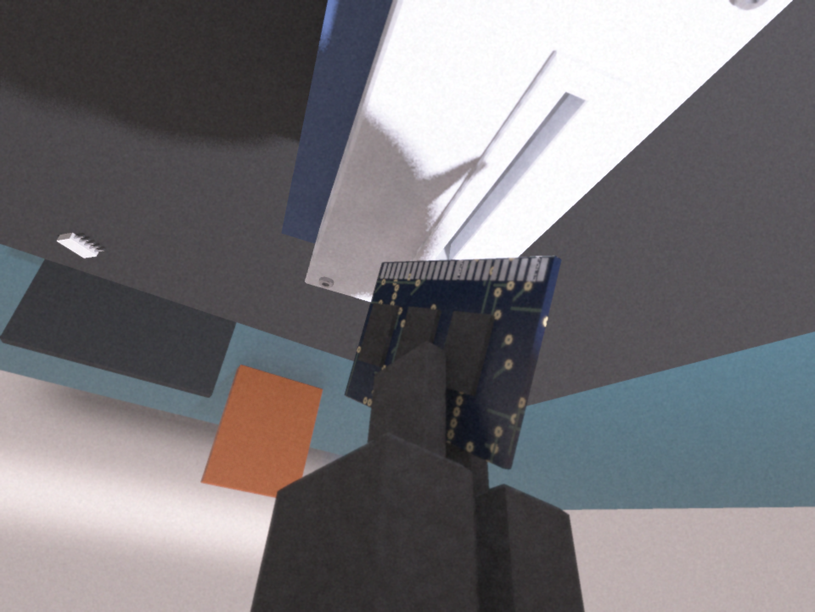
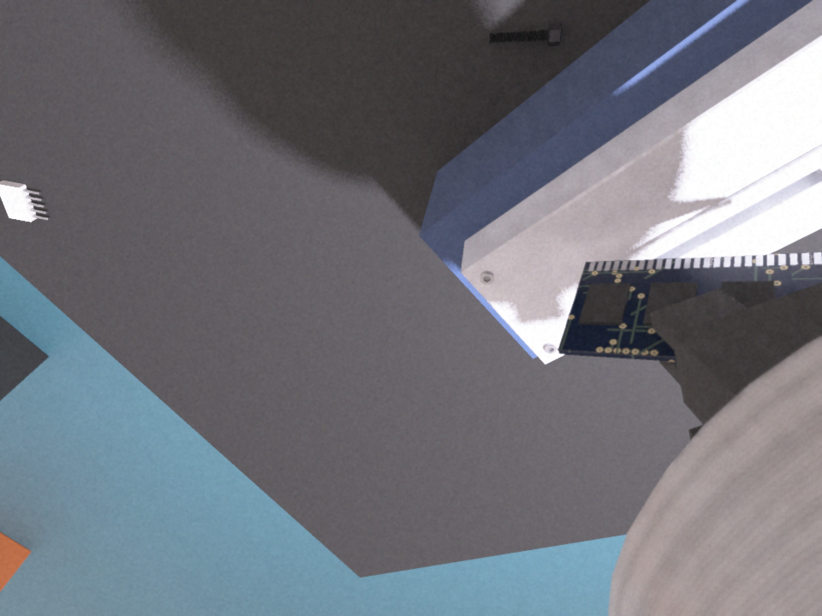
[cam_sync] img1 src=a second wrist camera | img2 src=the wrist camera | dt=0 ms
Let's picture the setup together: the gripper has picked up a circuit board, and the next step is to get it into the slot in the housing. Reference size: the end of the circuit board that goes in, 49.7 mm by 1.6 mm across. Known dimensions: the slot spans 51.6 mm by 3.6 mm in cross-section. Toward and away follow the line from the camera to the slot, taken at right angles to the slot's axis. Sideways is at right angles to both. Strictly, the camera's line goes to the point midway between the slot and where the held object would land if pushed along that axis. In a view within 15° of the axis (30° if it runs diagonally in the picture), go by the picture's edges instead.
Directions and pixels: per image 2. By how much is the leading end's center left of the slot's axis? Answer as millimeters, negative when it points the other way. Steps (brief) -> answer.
Leading end at (692, 259), slot at (709, 235)
Gap along the axis ≈ 12.2 mm
Pushed straight in, it lands at (678, 235)
Its miss has a component of 26.6 px left
Scale that way ≈ 4.45 px/mm
Offset = 26.6 / 4.45 = 6.0 mm
=> 6.0
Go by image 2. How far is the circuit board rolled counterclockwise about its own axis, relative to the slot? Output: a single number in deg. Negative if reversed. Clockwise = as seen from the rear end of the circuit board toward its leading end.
-20
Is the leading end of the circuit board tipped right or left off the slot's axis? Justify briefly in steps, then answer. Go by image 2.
Leading end at (692, 259)
10 mm back along its center line: (688, 288)
If it were straight, that would be at (706, 281)
The difference has a component of 18.4 px left
At about 5.0 px/mm, that's 18.4 / 5.0 = 3.7 mm
Its rear end leans asin(3.7 / 10) = 22° that way, so its leading end points right
=> right
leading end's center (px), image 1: (452, 260)
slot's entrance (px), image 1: (492, 199)
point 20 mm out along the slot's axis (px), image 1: (485, 289)
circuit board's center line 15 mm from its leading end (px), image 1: (431, 337)
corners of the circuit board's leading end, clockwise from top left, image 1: (383, 261), (552, 255), (559, 258), (388, 263)
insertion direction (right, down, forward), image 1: [0.14, -0.88, 0.46]
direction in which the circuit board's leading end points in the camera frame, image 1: [0.26, -0.96, 0.11]
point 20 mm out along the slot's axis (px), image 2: (739, 276)
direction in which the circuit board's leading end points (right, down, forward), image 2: [0.41, -0.71, 0.57]
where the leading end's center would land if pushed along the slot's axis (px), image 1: (458, 209)
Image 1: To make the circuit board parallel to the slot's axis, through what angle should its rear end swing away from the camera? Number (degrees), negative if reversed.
-20
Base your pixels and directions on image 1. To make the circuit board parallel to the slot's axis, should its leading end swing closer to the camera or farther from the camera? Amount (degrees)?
farther, 20°
